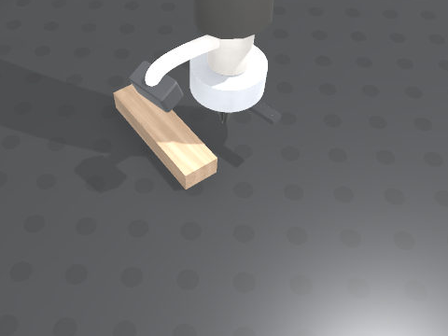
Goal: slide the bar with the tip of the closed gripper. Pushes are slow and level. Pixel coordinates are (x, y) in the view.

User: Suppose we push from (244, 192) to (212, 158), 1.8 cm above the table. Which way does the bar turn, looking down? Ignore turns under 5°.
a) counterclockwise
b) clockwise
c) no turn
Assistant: c
